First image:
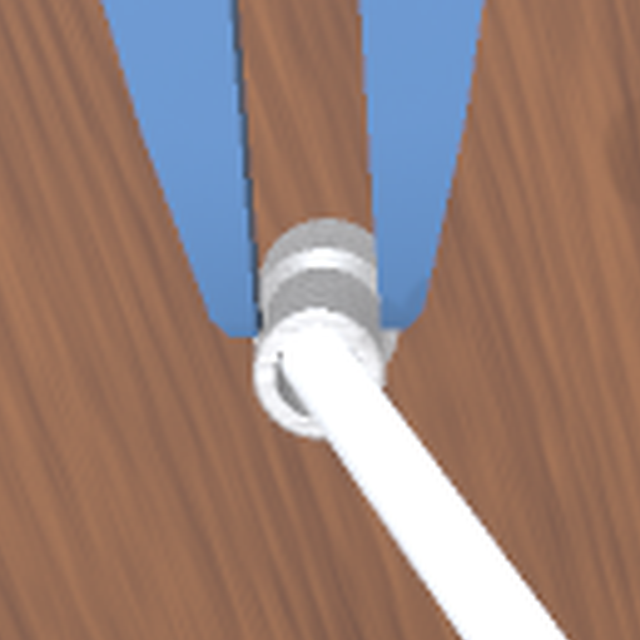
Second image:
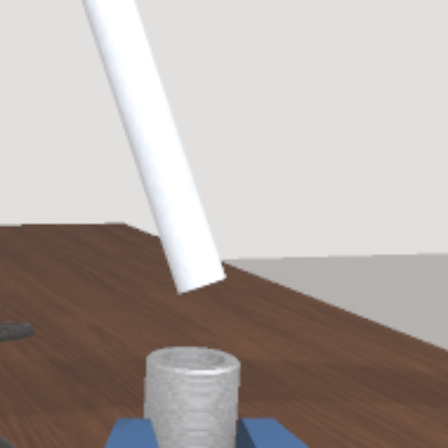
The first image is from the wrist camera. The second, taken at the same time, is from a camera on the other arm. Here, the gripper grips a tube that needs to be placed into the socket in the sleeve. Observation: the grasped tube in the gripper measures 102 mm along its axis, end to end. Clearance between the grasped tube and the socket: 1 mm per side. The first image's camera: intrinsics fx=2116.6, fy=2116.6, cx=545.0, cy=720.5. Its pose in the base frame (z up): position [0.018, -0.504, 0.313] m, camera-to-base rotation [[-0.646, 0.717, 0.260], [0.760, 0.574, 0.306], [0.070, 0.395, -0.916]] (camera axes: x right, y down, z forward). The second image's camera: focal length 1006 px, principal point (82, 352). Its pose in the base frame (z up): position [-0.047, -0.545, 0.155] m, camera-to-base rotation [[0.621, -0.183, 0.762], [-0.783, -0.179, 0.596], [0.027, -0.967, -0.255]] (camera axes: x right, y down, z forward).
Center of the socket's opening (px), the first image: (318, 376)
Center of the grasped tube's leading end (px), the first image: (314, 357)
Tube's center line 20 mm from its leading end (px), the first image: (393, 470)
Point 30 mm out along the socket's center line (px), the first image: (308, 467)
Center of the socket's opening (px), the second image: (193, 358)
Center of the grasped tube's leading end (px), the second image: (202, 286)
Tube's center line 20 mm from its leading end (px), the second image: (150, 130)
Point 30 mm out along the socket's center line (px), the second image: (207, 118)
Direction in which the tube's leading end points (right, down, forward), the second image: [0.32, 0.95, 0.01]
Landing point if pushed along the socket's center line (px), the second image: (197, 366)
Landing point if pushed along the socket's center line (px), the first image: (317, 332)
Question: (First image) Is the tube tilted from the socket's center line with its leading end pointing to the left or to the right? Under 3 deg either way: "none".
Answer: Left
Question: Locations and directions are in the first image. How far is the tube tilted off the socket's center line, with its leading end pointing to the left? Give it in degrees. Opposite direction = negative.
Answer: 19.4
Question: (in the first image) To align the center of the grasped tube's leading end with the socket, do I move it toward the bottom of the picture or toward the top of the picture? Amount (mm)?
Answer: Down, 4.1 mm
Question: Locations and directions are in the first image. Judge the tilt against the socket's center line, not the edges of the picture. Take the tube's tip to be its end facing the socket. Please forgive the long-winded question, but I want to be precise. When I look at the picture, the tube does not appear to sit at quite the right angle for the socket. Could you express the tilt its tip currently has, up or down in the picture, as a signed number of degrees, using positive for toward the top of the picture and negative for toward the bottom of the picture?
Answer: +14.3°
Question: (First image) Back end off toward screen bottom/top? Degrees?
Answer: Toward screen bottom, 14.3°
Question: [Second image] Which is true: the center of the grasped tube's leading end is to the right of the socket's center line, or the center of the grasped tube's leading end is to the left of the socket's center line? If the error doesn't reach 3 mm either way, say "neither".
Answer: neither
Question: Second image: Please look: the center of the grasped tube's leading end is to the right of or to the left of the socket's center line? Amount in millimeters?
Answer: Right, 0.6 mm
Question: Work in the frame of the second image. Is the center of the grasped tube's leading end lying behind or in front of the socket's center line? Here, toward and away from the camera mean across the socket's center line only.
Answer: In front
